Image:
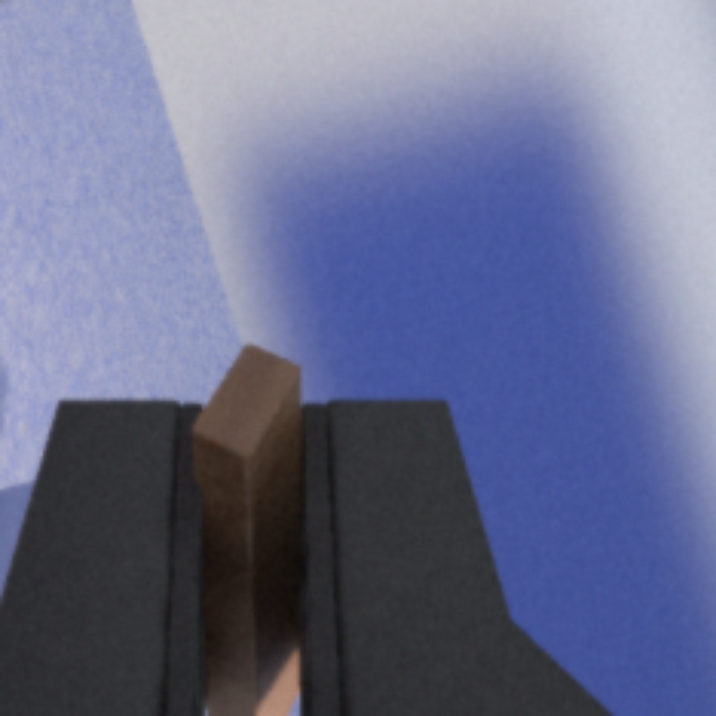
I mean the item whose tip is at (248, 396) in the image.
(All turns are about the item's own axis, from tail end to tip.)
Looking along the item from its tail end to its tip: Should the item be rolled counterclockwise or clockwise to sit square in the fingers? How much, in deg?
clockwise, 28°

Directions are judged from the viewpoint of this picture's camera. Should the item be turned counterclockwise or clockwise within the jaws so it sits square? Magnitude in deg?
counterclockwise, 28°

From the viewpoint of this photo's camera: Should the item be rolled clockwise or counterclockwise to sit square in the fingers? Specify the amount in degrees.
counterclockwise, 28°

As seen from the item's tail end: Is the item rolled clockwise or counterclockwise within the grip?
counterclockwise
